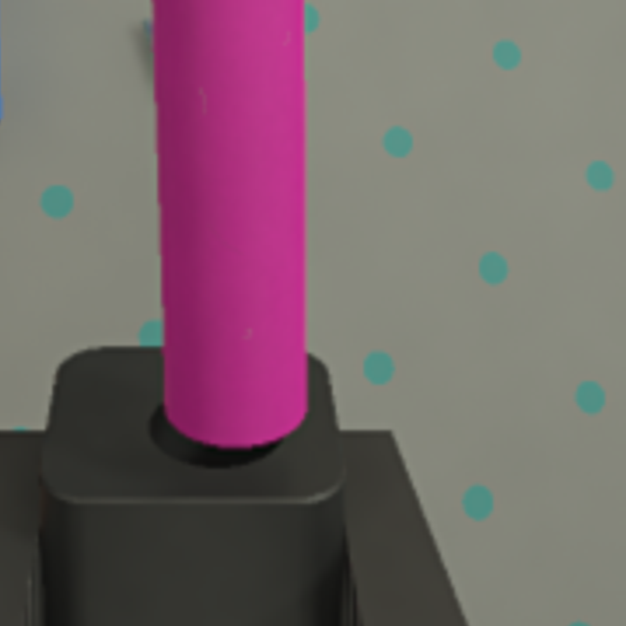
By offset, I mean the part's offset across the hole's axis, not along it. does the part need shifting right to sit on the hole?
no
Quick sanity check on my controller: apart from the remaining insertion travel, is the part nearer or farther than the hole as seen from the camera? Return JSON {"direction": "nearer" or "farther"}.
{"direction": "nearer"}
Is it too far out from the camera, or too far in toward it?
Too far in toward the camera, 6 mm.
